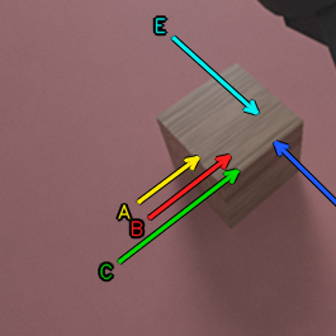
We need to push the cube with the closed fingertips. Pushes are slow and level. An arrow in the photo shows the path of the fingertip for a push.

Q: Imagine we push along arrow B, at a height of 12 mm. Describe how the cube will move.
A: It slides along with almost no turn.
